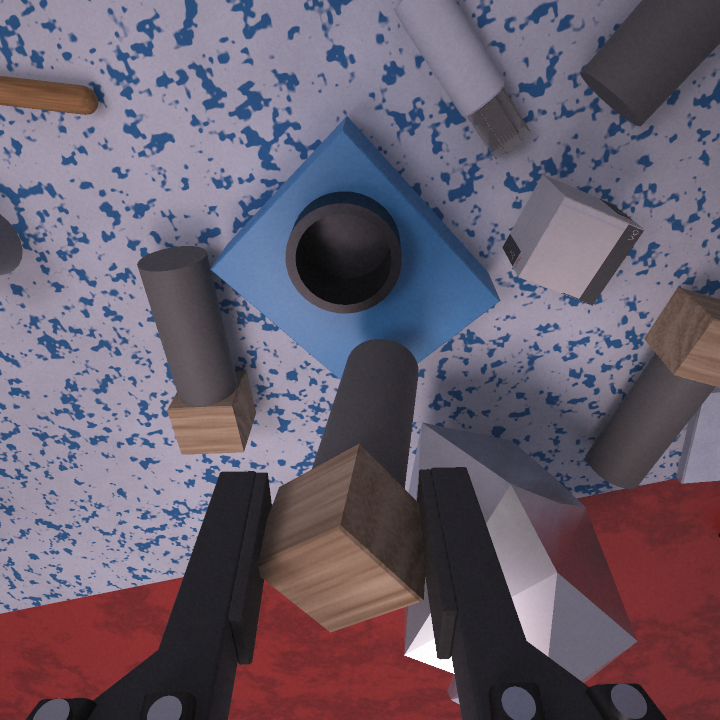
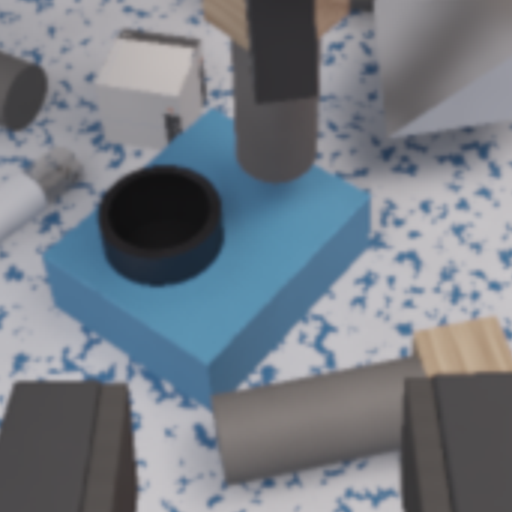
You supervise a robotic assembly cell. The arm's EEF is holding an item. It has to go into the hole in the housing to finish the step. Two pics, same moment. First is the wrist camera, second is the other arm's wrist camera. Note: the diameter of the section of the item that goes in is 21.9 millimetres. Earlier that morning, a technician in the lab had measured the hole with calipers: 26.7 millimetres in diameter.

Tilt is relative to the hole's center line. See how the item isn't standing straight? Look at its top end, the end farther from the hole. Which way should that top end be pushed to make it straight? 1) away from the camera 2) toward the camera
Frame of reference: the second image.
1

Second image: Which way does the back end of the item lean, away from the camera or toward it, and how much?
Toward the camera, 7 degrees.

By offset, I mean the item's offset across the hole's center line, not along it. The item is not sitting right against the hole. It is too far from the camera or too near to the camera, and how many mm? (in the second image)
Too far from the camera, by 12 mm.

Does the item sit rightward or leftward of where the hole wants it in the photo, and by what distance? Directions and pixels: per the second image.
Rightward, 32 mm

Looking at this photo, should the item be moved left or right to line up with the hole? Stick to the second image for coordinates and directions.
It should be moved left.

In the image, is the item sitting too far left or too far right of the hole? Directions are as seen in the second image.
Right
